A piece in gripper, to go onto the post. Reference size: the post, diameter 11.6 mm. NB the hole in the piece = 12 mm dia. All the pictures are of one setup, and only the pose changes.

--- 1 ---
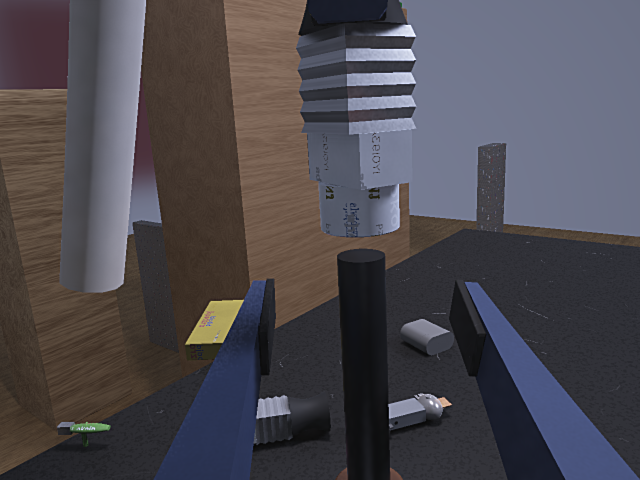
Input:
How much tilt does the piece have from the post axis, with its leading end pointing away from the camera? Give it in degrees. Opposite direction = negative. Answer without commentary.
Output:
0
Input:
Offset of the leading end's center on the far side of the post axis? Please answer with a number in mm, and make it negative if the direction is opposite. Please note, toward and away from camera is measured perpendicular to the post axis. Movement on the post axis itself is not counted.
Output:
0
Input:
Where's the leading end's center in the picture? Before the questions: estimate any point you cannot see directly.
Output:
[359, 227]
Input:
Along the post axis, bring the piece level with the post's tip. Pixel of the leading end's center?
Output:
[360, 255]

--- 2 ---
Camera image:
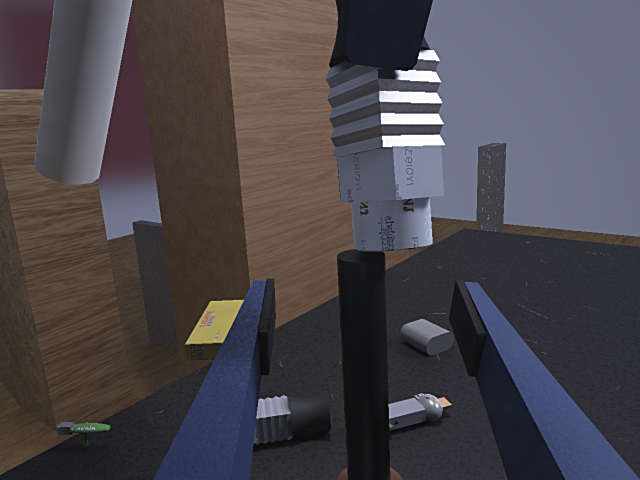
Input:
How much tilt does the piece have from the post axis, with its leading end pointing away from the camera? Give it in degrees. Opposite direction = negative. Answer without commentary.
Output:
-10
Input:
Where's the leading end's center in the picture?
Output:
[393, 246]
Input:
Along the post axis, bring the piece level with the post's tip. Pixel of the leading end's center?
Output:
[393, 253]

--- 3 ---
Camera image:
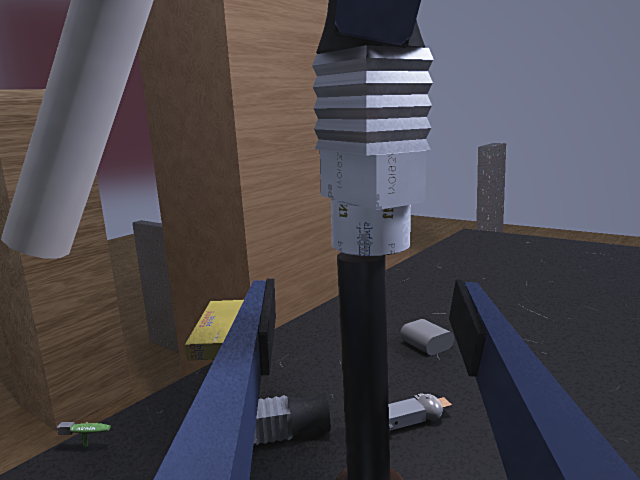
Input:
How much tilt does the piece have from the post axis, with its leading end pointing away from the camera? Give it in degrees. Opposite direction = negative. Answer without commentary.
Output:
0
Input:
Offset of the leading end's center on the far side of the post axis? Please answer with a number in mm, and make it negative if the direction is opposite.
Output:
0
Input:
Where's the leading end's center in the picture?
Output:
[370, 245]
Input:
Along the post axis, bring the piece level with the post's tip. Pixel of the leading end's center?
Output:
[370, 255]

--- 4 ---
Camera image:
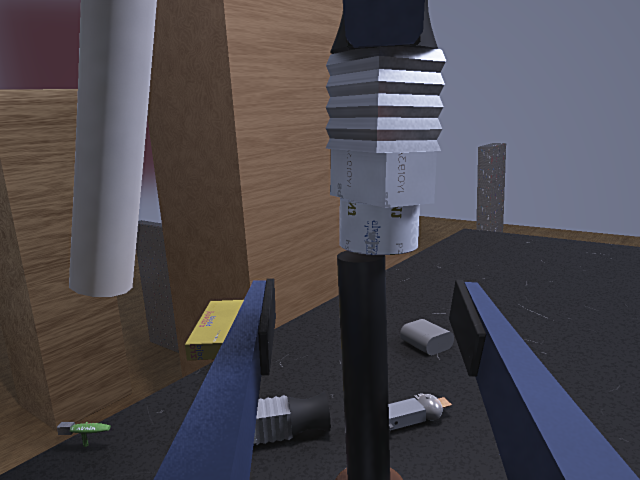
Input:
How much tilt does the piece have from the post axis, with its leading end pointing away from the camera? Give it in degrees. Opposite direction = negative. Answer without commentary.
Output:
-2
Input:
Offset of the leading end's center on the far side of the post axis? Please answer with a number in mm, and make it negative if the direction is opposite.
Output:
0
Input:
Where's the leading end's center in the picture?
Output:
[378, 245]
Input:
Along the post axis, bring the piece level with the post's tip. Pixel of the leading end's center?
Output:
[378, 254]

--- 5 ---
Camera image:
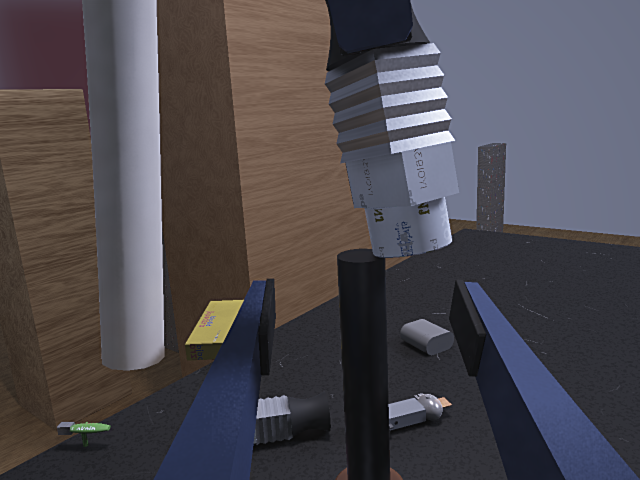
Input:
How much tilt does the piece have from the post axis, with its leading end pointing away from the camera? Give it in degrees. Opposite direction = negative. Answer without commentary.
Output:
-5
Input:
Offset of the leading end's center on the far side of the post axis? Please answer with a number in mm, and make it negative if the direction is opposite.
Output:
0
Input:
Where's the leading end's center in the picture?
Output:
[412, 247]
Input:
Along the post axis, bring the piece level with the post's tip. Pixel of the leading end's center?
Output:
[412, 254]

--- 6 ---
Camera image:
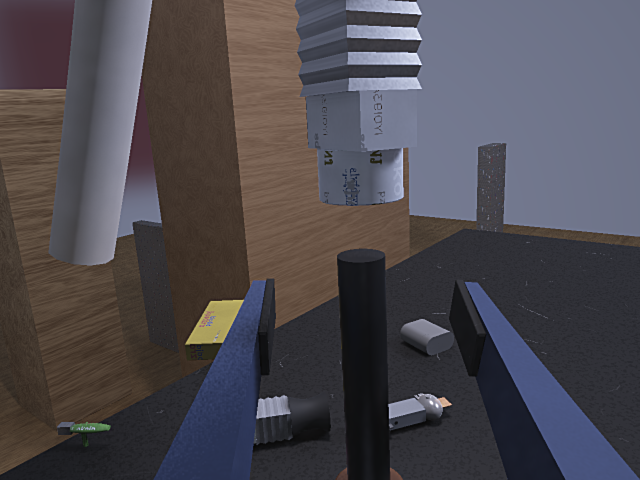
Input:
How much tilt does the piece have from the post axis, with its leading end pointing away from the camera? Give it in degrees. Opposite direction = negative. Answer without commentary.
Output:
-1
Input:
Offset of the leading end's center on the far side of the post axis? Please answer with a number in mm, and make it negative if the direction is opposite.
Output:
-6
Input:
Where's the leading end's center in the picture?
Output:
[361, 198]
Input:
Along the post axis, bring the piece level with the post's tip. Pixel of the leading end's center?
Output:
[363, 262]

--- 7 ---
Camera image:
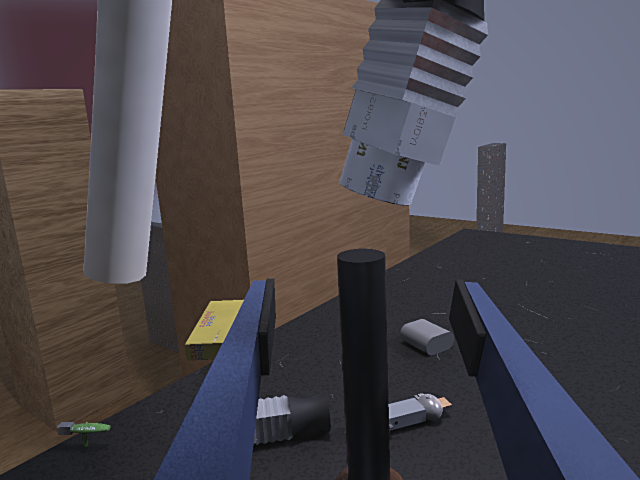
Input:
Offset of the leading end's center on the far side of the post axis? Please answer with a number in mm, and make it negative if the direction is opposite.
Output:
8
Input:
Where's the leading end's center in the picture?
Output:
[374, 193]
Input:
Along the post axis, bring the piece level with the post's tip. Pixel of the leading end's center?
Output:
[376, 246]

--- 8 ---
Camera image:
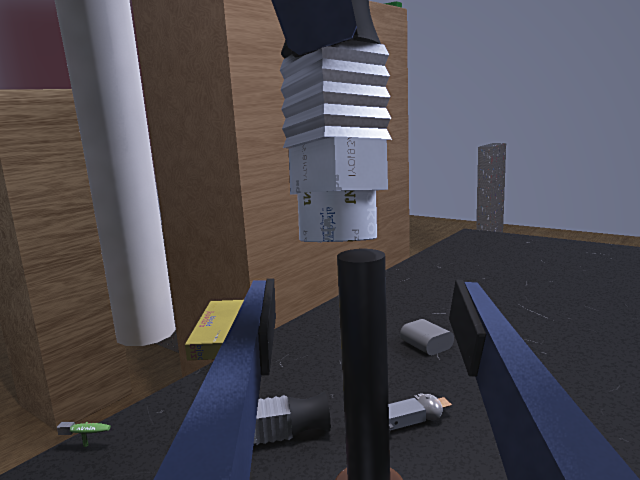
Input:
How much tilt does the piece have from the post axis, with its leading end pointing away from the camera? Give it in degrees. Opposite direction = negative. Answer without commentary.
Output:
-11
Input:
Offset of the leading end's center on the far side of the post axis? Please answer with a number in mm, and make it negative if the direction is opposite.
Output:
0
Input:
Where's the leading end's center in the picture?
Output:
[338, 239]
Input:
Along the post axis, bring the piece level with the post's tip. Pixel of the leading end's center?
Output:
[338, 256]
